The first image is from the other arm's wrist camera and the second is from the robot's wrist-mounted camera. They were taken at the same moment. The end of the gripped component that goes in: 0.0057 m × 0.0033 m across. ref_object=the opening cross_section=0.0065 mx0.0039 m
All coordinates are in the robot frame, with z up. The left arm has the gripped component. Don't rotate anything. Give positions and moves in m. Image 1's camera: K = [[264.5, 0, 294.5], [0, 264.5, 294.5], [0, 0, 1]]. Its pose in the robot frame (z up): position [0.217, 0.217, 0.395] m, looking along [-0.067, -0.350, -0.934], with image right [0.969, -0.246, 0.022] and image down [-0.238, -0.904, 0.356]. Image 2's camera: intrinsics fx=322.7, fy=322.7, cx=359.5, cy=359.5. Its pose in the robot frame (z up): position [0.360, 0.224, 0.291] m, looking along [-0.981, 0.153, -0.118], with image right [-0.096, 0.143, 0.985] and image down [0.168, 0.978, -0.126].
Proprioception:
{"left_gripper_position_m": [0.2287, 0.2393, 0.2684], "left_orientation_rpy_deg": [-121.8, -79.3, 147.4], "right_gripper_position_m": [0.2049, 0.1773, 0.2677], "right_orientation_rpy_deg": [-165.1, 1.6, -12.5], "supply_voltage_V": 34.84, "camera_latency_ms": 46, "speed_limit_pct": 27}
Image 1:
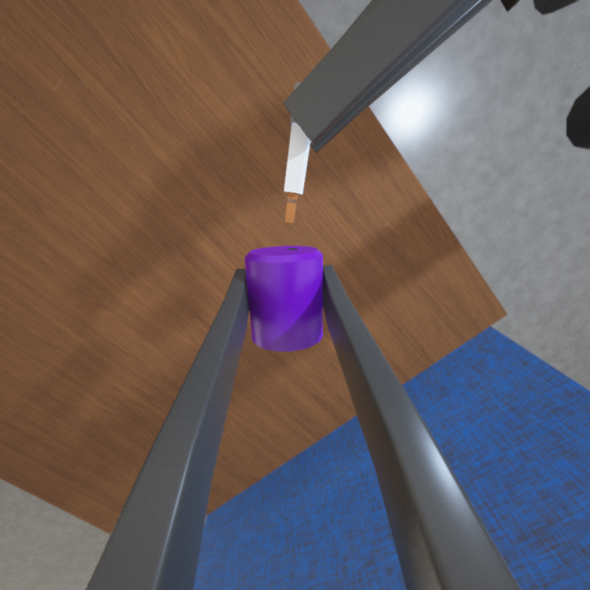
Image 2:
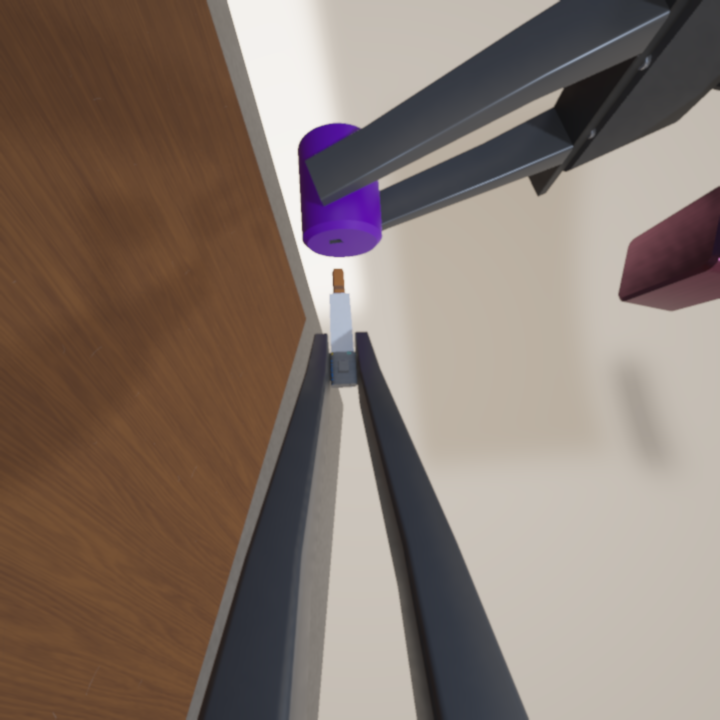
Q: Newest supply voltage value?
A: 34.84 V

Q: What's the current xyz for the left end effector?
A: [0.2287, 0.2393, 0.2684]

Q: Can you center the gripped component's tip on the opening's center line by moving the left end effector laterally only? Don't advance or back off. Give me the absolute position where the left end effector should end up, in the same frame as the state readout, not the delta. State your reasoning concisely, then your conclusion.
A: Now at [0.2287, 0.2393, 0.2684]
Move by [0.0012, -0.0003, -0.0001]
x: 0.2287 + 0.0012 = 0.2299
y: 0.2393 - 0.0003 = 0.2390
z: 0.2684 - 0.0001 = 0.2683
Answer: [0.2299, 0.2390, 0.2683]
